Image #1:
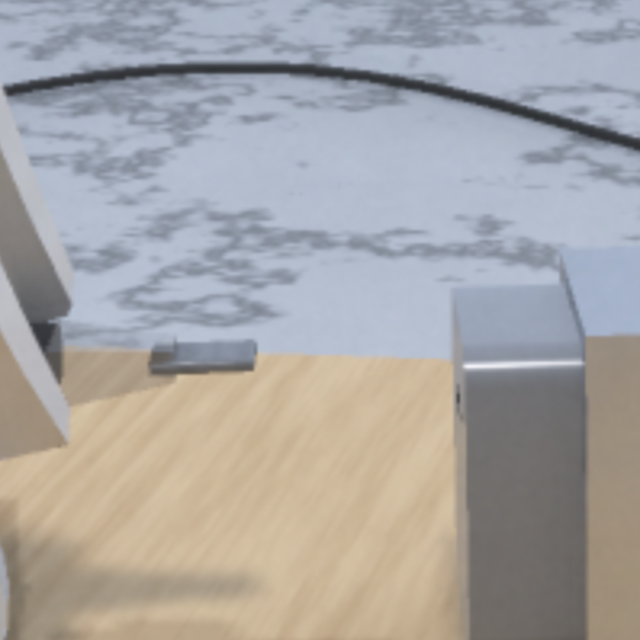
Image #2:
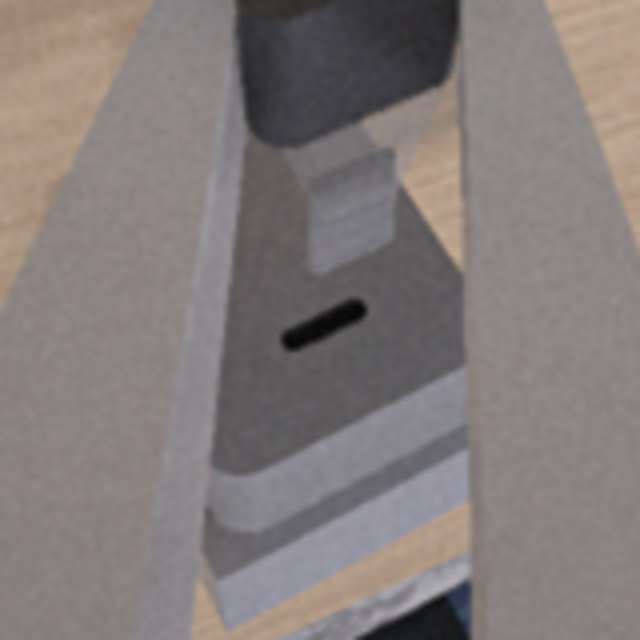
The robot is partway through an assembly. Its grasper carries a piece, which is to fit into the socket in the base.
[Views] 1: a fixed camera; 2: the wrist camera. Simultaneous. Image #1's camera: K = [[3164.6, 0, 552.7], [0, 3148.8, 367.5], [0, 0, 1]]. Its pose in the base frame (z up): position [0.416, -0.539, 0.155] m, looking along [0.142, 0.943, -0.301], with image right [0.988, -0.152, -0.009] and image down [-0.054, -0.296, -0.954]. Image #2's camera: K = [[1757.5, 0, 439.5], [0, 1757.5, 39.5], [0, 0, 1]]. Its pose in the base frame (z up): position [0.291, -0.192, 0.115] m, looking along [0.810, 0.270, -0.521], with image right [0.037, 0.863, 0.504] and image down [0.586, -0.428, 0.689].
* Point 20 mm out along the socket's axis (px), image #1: [298, 406]
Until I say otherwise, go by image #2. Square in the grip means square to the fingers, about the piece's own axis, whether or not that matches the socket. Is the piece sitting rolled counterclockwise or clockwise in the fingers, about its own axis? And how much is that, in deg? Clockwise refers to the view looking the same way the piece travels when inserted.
Counterclockwise, 29.8 degrees
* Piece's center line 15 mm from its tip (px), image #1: [133, 360]
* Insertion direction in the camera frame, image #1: [1.00, -0.03, 0.07]
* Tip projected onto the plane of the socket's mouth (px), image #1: [457, 349]
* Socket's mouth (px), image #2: [324, 325]
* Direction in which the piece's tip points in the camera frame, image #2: [-0.04, 0.65, 0.76]
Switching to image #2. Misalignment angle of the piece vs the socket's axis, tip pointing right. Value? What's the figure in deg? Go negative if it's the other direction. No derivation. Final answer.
-1.1
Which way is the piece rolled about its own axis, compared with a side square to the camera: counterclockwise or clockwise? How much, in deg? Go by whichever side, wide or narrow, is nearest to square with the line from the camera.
Counterclockwise, 28.7 degrees
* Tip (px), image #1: [255, 355]
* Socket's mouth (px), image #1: [458, 400]
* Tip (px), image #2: [350, 251]
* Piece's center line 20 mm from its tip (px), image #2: [351, 120]
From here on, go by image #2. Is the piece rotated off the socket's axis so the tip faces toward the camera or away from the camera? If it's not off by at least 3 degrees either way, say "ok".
ok
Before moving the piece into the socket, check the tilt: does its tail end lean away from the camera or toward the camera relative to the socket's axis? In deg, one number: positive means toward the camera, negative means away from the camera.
-2.1
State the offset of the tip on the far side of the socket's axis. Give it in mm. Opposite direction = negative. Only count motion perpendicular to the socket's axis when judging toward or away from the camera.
-6.3
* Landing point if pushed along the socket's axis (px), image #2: [353, 377]
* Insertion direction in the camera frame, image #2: [-0.03, 0.62, 0.79]
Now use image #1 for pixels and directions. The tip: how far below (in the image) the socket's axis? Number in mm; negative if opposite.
-6.5
